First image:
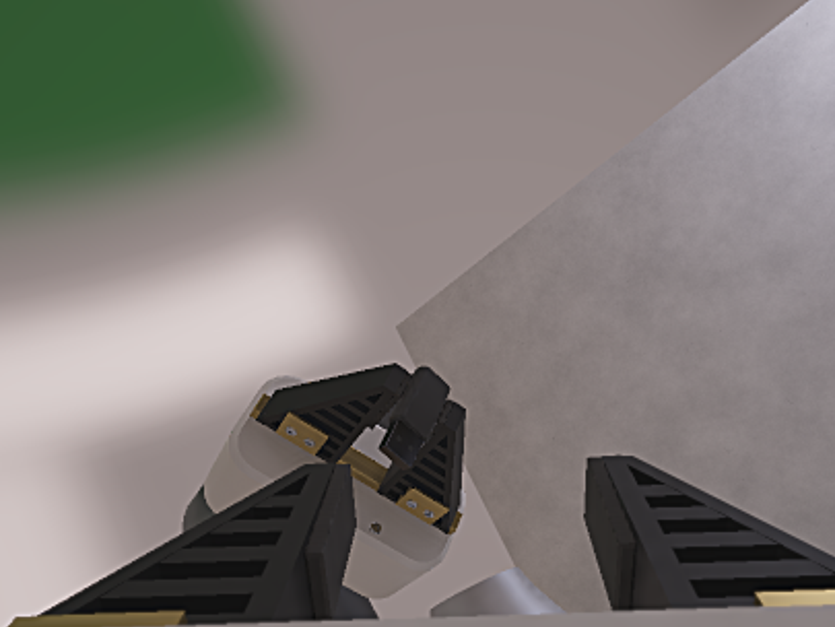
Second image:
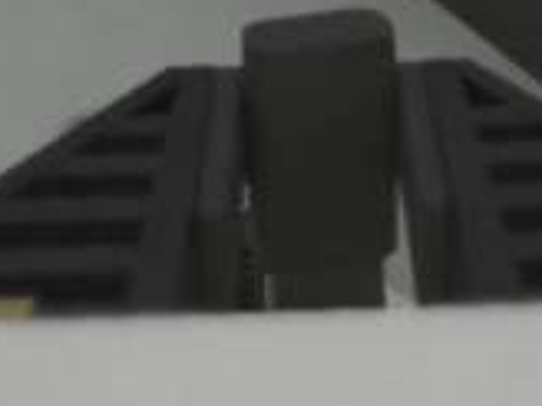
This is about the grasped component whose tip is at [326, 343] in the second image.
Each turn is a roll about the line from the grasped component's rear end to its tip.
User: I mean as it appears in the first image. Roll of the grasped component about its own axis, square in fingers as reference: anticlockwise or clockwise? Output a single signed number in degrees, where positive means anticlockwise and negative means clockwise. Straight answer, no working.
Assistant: -15

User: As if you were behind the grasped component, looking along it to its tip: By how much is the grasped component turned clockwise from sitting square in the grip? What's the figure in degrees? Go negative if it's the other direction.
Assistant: -15

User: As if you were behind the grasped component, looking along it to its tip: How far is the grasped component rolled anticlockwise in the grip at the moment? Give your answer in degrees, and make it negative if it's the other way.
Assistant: 15

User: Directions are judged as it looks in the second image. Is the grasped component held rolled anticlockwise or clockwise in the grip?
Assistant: Anticlockwise
